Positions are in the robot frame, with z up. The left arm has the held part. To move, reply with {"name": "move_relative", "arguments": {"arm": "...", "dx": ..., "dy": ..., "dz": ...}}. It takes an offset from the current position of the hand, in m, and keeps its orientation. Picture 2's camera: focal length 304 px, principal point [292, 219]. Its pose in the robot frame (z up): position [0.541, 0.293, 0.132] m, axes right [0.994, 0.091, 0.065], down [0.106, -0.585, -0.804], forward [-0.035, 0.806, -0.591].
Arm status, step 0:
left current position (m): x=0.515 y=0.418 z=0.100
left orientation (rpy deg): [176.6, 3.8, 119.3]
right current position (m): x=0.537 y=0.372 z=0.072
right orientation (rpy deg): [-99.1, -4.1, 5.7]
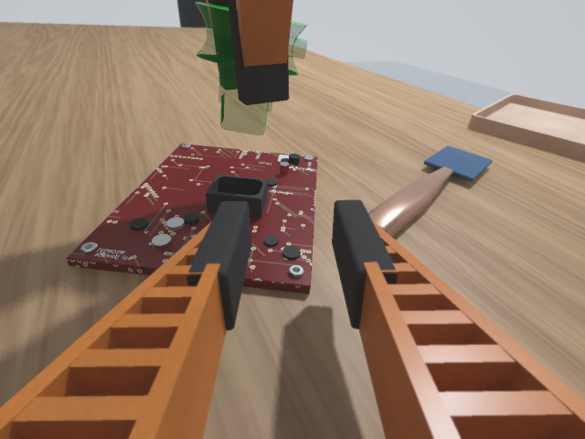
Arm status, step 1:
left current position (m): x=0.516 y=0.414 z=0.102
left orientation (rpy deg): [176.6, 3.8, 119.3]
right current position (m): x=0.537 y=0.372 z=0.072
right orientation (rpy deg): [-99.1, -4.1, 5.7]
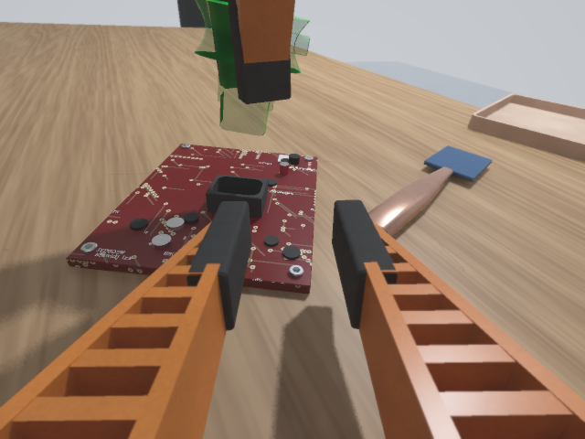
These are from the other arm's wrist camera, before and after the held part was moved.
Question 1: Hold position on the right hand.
{"name": "move_relative", "arguments": {"arm": "right", "dx": 0.000, "dy": 0.000, "dz": 0.000}}
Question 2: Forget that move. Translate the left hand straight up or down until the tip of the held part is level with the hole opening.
{"name": "move_relative", "arguments": {"arm": "left", "dx": 0.000, "dy": 0.000, "dz": -0.024}}
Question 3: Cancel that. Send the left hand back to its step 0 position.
{"name": "move_relative", "arguments": {"arm": "left", "dx": -0.001, "dy": 0.004, "dz": -0.002}}
